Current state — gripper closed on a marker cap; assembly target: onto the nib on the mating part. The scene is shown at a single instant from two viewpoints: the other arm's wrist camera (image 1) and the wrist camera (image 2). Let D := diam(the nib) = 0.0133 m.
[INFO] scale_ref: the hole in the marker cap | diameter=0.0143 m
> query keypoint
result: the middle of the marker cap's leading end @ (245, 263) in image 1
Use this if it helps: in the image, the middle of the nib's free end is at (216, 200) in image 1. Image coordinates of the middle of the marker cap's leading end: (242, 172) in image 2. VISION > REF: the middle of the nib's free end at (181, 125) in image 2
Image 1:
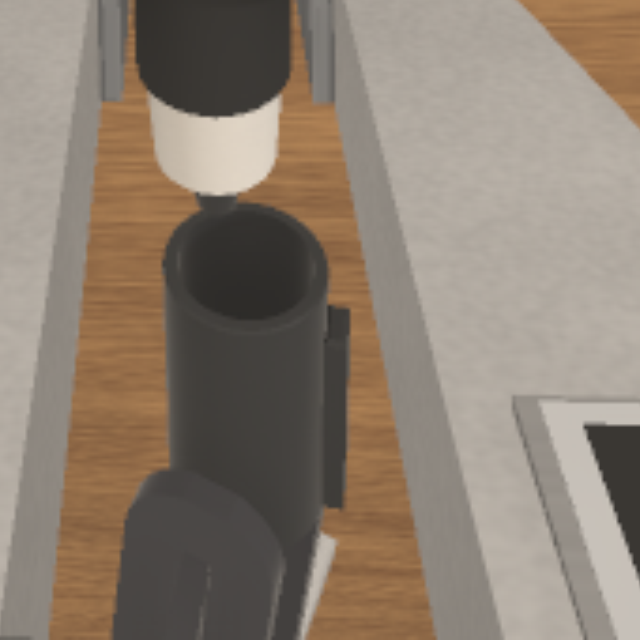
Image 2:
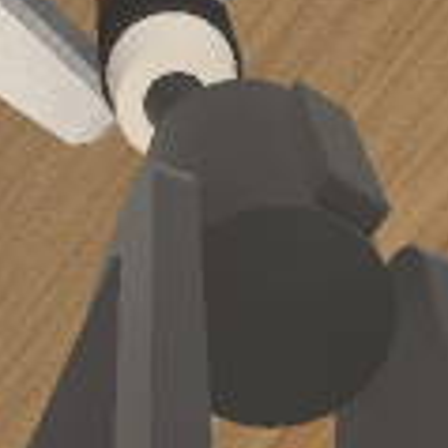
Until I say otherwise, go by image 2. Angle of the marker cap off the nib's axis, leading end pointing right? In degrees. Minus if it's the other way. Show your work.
Leading end at (242, 172)
30 mm back along its center line: (273, 306)
If it were straight, that would be at (278, 308)
The difference has a component of 4.9 px left
At about 13.73 px/mm, that's 4.9 / 13.73 = 0.4 mm
Its tail end leans asin(0.4 / 30) = 1° that way, so its leading end points right
Answer: +1
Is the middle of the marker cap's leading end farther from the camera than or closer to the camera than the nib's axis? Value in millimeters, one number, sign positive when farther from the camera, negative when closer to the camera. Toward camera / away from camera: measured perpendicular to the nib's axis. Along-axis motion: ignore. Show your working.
Image 2: leading end at (242, 172), nib at (181, 125)
Image 1: leading end at (245, 263), nib at (216, 200)
Let g be the gap along the axis, d the offset away from image 2's camera, and s the offset to the right in image 2
s ≈ 4.5 mm
In image 2 it looks 5.0 mm out along the axis: 0.31 g + 0.95 d - 0.04 s = 5.0
In image 1 it looks 6.0 mm out along the axis: 0.7 g - 0.58 d - 0.42 s = 6.0
Solving: g = 12.4 mm, d = 1.4 mm
Answer: +1.4
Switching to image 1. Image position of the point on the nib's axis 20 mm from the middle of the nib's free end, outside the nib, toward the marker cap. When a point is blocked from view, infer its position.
(219, 344)
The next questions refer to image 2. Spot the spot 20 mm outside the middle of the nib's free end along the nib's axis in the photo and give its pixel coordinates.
(195, 198)
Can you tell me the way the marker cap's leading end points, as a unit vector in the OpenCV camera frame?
[-0.01, -0.32, 0.95]
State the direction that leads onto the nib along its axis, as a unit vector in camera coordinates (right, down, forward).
[-0.02, -0.33, 0.94]
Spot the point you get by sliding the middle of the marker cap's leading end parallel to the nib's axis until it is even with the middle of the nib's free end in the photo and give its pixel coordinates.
(230, 128)
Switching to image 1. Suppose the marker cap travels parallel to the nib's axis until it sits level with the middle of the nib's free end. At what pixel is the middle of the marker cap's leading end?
(243, 172)
